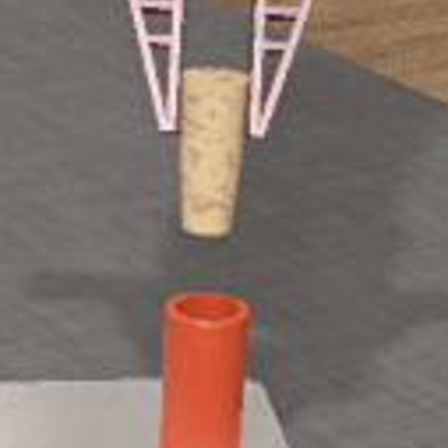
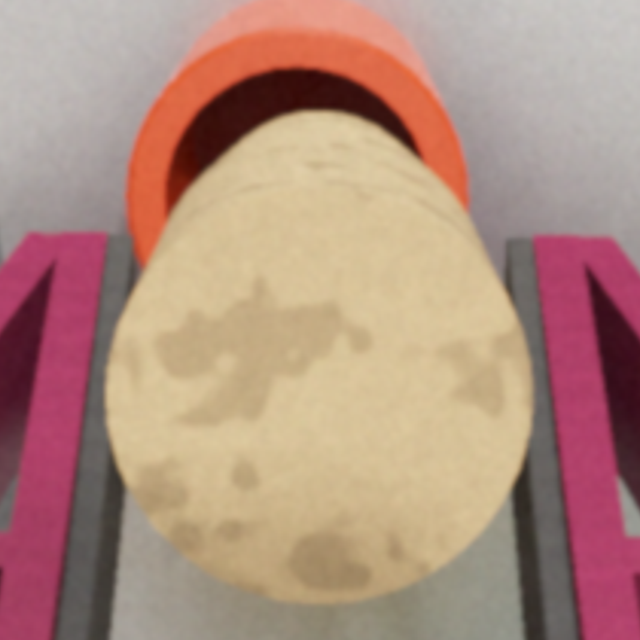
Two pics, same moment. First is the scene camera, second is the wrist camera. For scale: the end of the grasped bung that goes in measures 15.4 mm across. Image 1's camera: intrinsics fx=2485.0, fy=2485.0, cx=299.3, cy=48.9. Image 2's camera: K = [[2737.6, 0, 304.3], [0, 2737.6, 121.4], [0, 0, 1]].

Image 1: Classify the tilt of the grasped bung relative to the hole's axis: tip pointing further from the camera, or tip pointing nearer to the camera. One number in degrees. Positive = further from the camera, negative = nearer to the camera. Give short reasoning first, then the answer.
If it were straight, the grasped bung would be seen about 69° from end-on
It's seen about 71° from end-on
Its back end leans 71 - 69 = 2° further from the camera, so its tip points nearer to the camera
So: -2
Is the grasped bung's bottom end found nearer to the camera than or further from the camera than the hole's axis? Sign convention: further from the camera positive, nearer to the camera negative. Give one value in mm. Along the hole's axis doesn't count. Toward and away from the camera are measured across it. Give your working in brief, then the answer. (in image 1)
Tip at [206, 226], hole at [207, 307]
Gap along the axis ≈ 22.2 mm
Pushed straight in, it lands at [202, 309]
Its miss has a component of 2.2 px nearer to the camera
Scale that way ≈ 1.58 px/mm
Offset = 2.2 / 1.58 = 1.4 mm
So: -1.4
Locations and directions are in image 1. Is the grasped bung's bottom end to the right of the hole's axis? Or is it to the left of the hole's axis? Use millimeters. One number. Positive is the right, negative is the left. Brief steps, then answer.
Tip at [206, 226], hole at [207, 307]
Gap along the axis ≈ 22.2 mm
Pushed straight in, it lands at [202, 309]
Its miss has a component of 5.3 px to the left
Scale that way ≈ 4.0 px/mm
Offset = 5.3 / 4.0 = 1.3 mm
So: -1.3
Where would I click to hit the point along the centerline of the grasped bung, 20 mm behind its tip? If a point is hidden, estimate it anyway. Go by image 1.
[211, 149]
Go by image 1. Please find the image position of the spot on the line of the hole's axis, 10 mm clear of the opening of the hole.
[209, 270]
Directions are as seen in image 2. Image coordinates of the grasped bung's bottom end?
[318, 226]
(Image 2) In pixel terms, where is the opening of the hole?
[296, 198]
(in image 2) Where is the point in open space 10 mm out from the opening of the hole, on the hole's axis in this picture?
[295, 220]
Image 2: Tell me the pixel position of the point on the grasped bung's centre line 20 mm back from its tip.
[319, 302]
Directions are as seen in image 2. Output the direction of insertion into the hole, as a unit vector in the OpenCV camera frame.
[0.01, -0.10, 1.00]
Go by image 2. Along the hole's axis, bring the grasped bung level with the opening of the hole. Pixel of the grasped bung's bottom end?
[319, 176]
